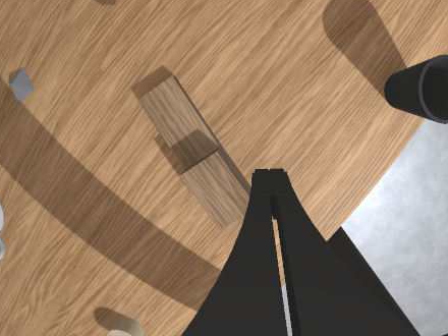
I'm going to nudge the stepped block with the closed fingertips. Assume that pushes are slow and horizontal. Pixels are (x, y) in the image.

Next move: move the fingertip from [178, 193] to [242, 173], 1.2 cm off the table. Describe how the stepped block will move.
It slides, and turns counterclockwise by about 35° (seen from above).

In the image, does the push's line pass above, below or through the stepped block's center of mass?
Below it

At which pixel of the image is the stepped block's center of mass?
[206, 164]
